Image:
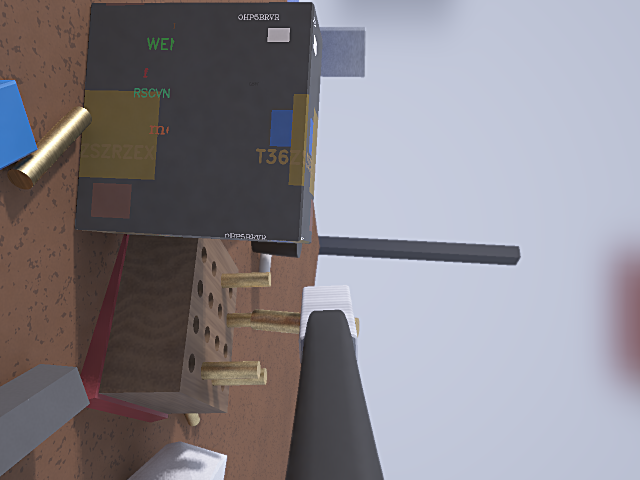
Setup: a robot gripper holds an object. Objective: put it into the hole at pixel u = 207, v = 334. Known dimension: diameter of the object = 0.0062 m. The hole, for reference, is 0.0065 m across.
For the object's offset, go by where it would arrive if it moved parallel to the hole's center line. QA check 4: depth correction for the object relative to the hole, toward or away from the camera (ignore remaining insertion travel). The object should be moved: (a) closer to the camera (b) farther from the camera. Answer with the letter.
b
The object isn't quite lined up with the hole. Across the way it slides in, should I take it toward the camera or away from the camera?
away
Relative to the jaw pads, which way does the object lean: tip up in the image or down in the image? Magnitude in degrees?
1 degree down
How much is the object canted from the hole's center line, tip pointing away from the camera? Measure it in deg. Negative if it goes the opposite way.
+13
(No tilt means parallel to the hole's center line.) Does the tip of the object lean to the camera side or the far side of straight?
It leans to the far side, by 13°.
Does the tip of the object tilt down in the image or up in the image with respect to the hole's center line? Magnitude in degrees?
6 degrees up
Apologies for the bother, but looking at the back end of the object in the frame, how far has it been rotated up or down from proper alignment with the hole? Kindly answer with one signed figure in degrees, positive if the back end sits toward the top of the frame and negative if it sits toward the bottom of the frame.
-6°
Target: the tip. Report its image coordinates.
(254, 319)
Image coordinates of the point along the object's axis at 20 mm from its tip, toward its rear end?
(316, 324)
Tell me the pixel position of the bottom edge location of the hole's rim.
(207, 343)
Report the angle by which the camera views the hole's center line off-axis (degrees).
73
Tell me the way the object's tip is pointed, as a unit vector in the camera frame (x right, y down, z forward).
[-0.95, -0.03, 0.30]
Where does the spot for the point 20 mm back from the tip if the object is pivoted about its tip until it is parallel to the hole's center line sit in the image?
(319, 317)
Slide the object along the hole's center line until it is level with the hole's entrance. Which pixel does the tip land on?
(173, 321)
